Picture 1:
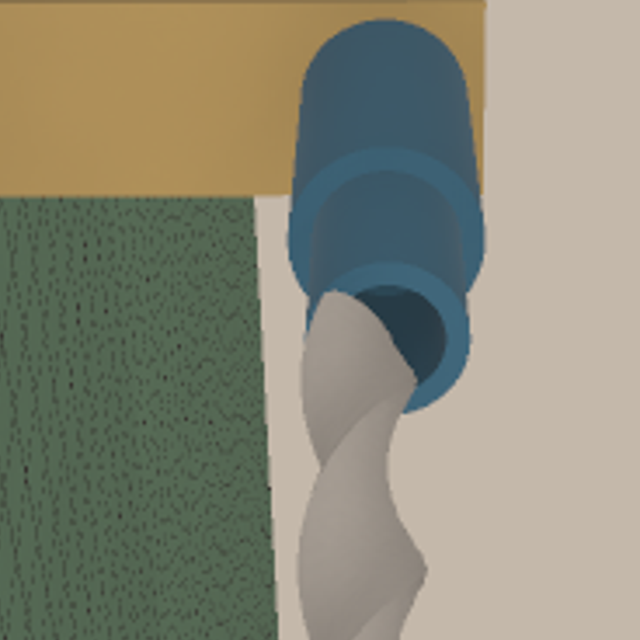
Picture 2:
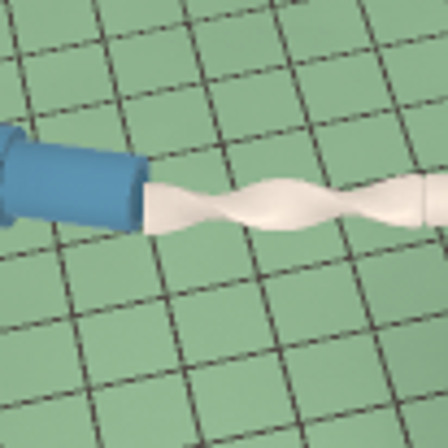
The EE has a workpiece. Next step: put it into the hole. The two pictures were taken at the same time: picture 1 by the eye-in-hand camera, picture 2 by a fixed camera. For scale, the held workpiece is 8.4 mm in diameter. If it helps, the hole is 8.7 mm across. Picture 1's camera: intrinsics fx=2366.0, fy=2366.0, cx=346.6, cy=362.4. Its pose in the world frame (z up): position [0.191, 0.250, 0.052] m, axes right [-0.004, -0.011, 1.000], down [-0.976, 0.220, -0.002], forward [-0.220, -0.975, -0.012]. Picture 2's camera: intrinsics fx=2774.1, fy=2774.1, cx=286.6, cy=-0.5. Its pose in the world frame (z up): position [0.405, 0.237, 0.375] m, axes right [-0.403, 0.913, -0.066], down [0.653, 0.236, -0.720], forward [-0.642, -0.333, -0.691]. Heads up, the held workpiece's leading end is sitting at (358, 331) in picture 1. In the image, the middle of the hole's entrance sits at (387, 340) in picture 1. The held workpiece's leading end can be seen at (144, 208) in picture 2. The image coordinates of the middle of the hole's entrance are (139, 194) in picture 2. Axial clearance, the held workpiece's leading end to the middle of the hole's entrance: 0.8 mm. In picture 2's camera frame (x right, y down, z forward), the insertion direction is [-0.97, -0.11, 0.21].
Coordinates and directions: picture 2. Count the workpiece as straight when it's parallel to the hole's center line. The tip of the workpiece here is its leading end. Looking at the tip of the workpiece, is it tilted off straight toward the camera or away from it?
Toward
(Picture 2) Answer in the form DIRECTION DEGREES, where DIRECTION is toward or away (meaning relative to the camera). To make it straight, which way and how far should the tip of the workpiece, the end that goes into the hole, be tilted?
away 6.8
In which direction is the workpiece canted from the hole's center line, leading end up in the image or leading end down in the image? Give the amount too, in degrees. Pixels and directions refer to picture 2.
Down, 9.2°
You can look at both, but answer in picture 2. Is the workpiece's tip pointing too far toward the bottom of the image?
Yes
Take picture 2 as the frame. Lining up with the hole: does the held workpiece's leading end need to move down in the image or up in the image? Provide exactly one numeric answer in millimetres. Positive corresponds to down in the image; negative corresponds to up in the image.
-2.2
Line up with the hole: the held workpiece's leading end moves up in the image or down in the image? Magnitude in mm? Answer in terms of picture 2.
Up, 2.2 mm
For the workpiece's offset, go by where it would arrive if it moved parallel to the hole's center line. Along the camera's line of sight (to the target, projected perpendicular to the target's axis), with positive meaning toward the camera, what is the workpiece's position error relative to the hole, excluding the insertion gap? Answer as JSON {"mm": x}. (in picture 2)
{"mm": -1.0}
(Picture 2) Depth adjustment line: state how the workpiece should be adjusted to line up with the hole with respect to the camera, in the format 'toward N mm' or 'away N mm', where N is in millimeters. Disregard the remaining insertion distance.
toward 1.0 mm
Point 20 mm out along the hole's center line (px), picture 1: (389, 456)
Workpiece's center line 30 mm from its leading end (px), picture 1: (362, 596)
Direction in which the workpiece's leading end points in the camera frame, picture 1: [-0.01, -0.57, 0.82]
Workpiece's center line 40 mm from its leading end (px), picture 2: (398, 201)
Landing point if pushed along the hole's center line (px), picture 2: (139, 208)
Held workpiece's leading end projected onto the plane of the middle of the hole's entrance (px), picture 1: (358, 327)
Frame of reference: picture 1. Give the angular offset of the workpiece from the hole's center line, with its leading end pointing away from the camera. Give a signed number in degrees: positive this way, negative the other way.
-11.3
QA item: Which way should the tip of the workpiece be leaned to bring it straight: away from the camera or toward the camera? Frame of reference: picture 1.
The tip should be leaned 11.3° away from the camera.
